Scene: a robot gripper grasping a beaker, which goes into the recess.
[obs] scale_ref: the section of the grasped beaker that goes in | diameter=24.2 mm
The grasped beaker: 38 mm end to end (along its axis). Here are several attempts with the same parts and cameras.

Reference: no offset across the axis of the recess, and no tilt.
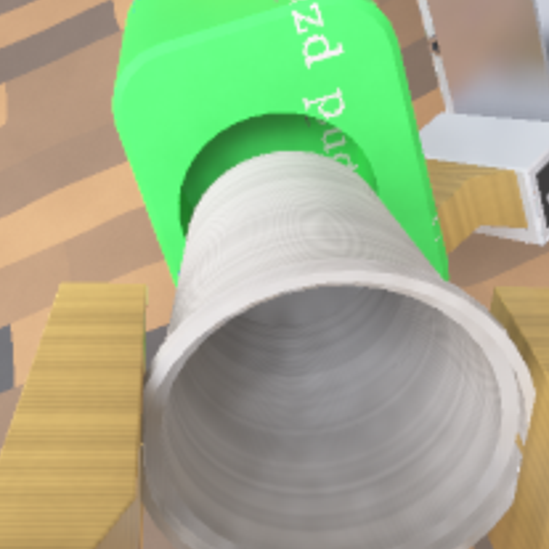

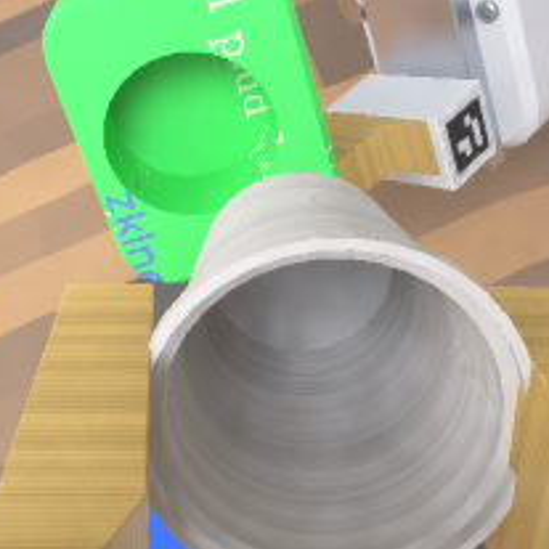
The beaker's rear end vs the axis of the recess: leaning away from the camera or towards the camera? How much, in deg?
towards, 7.8°
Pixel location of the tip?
(300, 266)
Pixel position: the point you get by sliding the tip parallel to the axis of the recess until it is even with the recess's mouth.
(275, 165)

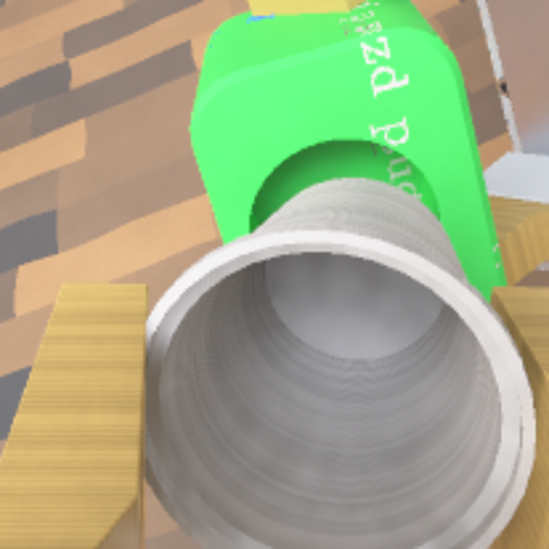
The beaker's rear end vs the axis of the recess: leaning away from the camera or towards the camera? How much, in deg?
towards, 8.4°
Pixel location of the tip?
(355, 273)
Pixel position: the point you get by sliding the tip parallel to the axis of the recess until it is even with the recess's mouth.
(344, 222)

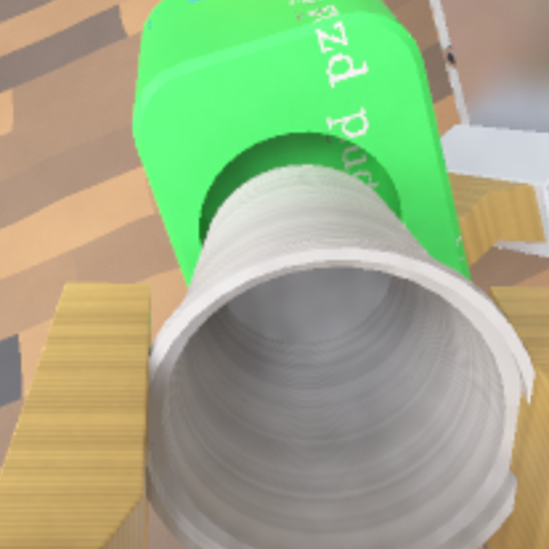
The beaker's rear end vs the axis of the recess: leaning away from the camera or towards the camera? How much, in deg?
towards, 5.6°
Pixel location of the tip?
(302, 258)
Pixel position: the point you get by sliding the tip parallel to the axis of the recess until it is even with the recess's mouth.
(295, 231)

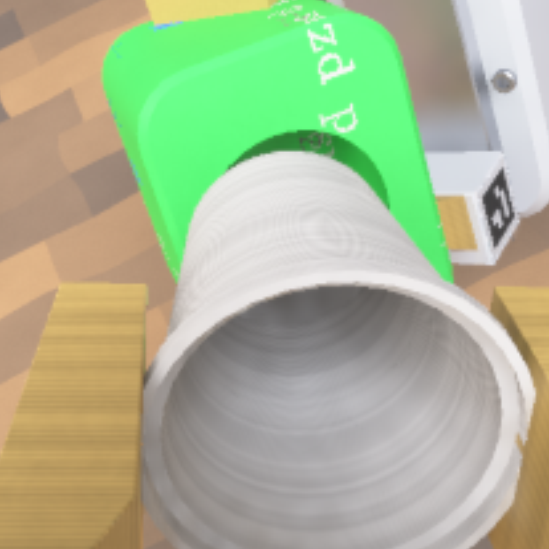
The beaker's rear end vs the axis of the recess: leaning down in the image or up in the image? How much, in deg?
down, 6.4°
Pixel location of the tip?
(287, 243)
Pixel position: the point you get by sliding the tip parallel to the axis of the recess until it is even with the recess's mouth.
(260, 211)

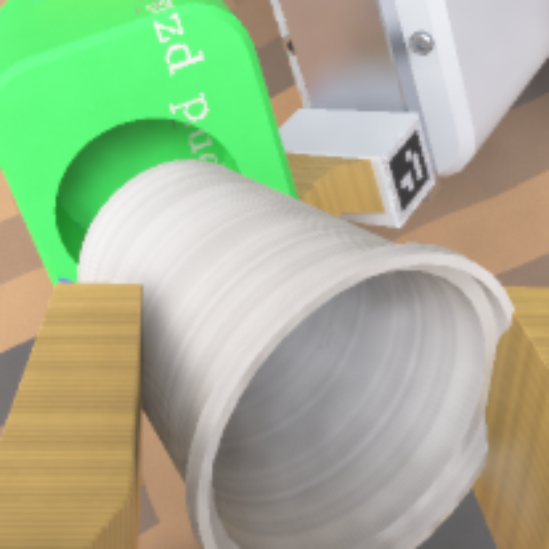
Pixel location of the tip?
(173, 255)
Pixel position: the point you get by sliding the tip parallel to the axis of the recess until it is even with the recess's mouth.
(152, 189)

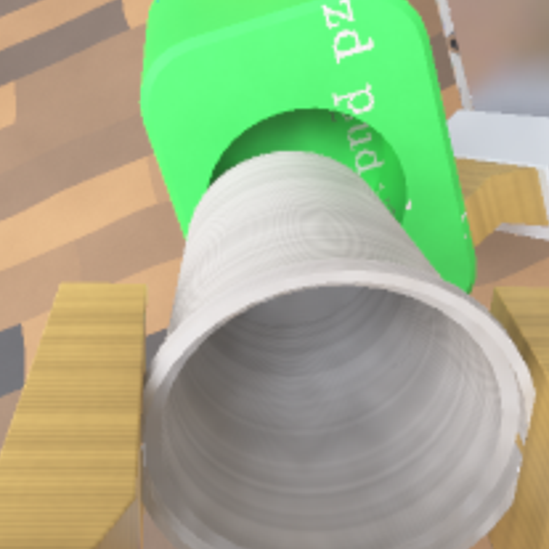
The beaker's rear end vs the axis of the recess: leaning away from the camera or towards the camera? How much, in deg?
0.0°
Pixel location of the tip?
(287, 243)
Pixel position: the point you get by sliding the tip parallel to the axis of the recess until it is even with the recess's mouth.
(279, 209)

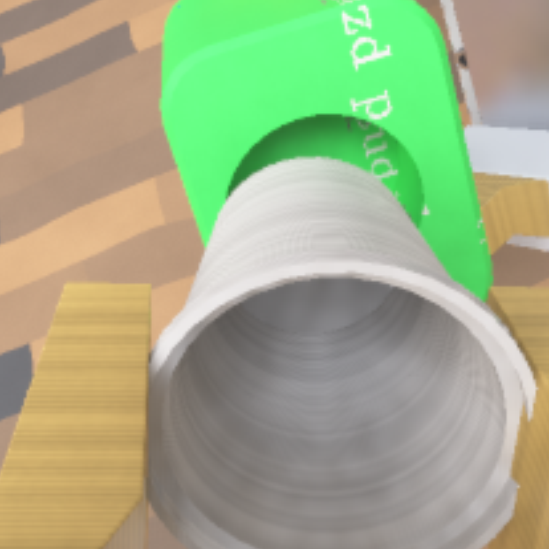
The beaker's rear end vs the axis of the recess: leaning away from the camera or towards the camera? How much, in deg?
towards, 1.8°
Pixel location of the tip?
(310, 249)
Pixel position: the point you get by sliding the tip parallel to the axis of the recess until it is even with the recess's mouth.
(300, 215)
